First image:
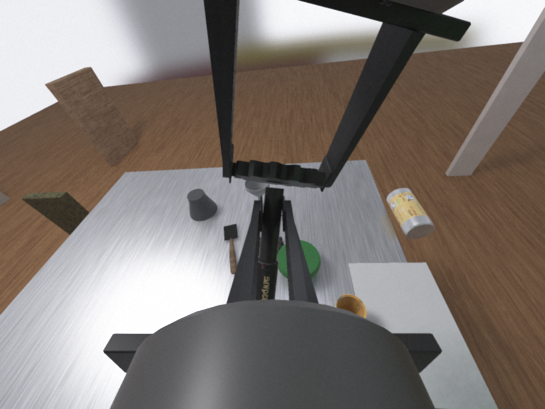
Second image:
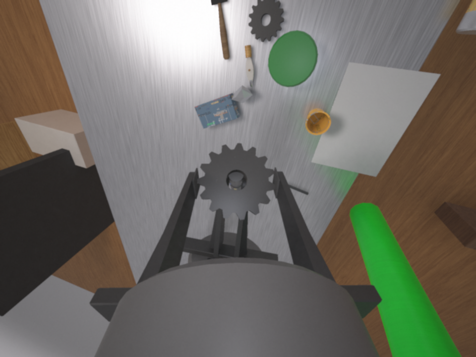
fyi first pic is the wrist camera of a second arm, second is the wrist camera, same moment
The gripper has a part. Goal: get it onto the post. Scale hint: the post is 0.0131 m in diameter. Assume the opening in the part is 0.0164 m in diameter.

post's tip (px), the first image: (274, 187)
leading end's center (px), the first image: (277, 182)
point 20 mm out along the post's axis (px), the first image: (277, 158)
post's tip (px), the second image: (236, 173)
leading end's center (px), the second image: (236, 181)
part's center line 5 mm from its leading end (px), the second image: (236, 180)
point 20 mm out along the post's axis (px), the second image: (235, 169)
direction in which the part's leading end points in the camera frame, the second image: [-0.04, 0.18, 0.98]
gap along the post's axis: 3.9 mm
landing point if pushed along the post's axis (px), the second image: (236, 182)
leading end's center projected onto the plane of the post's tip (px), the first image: (277, 188)

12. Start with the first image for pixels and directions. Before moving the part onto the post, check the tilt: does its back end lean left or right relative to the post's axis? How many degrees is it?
right, 1°

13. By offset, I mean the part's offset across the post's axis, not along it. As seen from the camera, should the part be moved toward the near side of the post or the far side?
far

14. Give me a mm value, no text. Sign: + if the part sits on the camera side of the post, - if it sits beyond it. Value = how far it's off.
7.0

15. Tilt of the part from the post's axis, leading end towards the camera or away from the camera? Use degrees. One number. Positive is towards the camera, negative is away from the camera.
3

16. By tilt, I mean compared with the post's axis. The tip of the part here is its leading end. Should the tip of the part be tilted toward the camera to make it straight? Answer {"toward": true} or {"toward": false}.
{"toward": false}

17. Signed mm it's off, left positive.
-1.5 mm

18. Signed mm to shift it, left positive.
1.5 mm
